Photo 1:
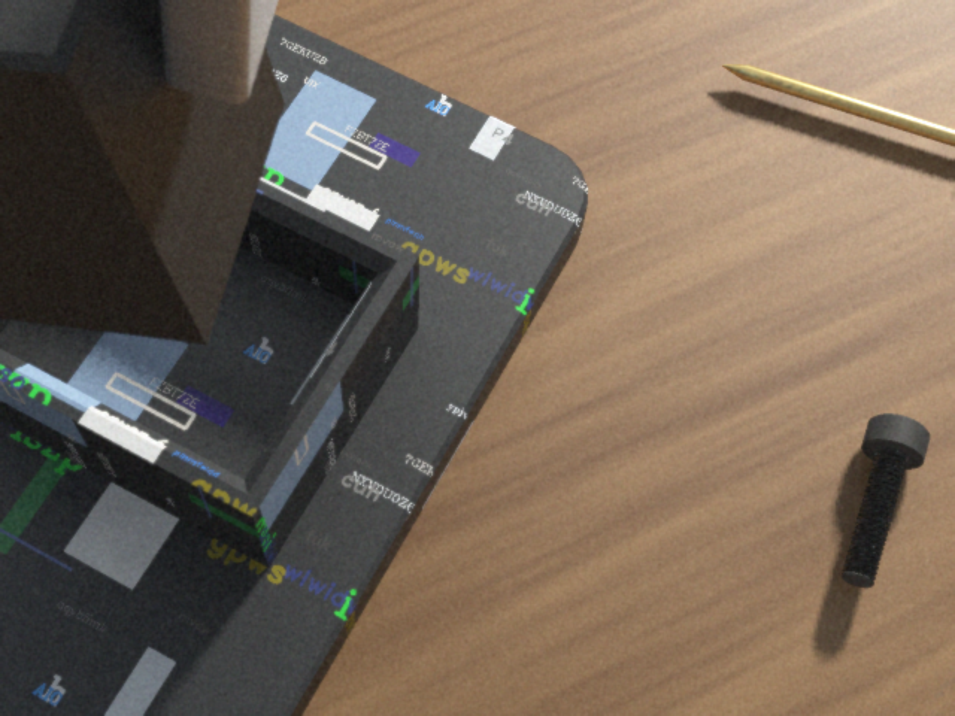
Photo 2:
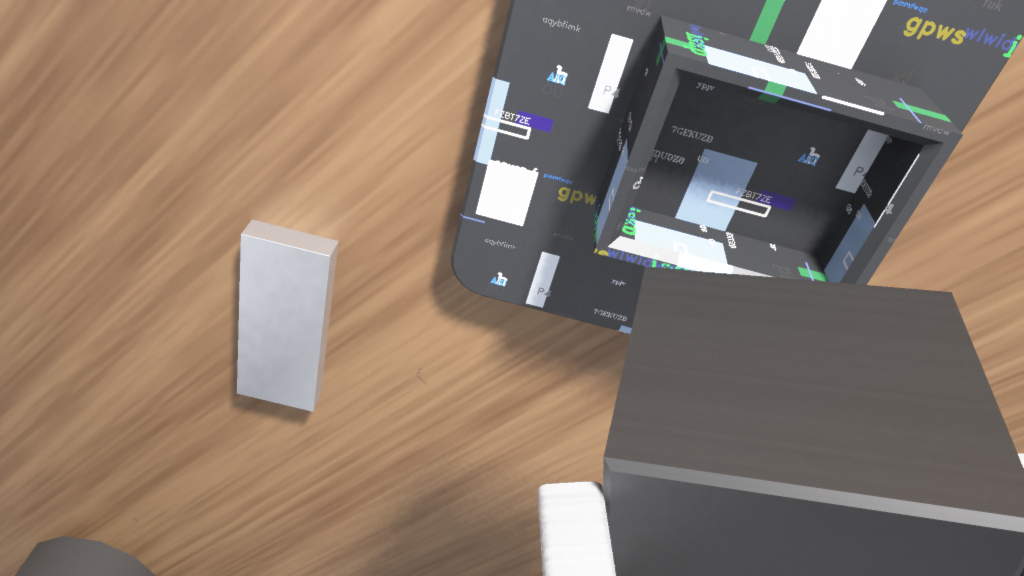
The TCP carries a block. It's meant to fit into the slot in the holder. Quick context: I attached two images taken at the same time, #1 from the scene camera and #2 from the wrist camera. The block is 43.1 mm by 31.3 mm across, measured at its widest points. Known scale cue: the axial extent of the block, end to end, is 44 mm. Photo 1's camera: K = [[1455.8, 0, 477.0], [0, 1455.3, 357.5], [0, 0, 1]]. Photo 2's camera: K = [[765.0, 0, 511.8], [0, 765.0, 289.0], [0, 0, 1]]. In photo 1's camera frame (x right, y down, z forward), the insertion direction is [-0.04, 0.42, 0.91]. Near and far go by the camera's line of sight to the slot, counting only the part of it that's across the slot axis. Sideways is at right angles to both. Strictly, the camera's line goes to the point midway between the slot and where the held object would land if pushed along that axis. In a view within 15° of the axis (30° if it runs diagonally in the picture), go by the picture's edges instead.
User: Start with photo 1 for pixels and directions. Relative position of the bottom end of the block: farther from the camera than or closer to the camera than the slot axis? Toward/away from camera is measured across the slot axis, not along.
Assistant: closer

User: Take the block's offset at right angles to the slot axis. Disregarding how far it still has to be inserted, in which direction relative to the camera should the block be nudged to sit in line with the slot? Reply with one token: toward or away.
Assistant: away

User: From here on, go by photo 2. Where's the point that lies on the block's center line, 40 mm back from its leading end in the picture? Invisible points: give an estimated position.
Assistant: [787, 561]

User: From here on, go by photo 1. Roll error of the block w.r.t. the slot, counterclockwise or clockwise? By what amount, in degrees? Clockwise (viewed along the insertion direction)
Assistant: counterclockwise, 17°

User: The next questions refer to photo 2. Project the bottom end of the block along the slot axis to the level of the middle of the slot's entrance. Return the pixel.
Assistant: [744, 239]

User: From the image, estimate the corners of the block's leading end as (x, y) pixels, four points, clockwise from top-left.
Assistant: [652, 269], [941, 293], [897, 444], [644, 411]

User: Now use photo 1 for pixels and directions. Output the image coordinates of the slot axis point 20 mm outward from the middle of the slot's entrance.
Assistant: [139, 215]

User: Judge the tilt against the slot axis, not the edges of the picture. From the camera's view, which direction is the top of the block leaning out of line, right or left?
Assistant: Left

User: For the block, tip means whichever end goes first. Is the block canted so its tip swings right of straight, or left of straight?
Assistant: Right

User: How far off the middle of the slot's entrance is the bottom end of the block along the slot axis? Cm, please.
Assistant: 3.69 cm

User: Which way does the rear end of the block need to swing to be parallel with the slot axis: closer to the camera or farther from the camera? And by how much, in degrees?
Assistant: closer, 7°

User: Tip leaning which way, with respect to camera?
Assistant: Toward the camera.

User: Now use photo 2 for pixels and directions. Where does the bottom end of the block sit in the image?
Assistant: [777, 358]

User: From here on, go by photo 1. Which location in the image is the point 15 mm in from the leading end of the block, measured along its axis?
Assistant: [12, 117]

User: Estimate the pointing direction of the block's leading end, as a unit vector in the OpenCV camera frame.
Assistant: [0.10, 0.48, 0.87]

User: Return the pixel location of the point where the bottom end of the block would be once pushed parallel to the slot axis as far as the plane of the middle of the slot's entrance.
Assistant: [123, 345]

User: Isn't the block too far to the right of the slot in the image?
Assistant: No

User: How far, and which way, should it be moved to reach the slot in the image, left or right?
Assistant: 7.5 mm right

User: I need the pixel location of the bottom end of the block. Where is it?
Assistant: [63, 202]

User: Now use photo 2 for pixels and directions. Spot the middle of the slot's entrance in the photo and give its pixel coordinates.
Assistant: [764, 198]

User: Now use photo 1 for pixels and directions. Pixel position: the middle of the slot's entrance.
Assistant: [164, 289]

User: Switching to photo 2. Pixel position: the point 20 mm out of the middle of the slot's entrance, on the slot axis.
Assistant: [784, 254]
